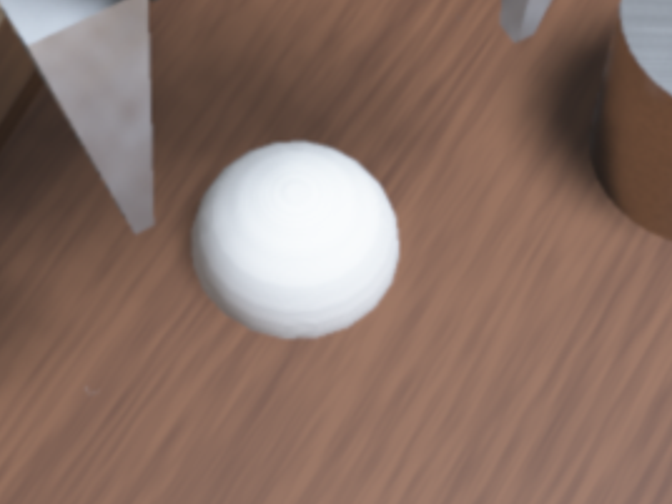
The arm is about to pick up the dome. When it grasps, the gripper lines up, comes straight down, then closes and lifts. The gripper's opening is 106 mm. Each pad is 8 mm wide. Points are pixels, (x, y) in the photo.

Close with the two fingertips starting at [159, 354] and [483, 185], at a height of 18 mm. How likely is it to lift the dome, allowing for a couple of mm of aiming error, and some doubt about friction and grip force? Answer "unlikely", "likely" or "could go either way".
unlikely
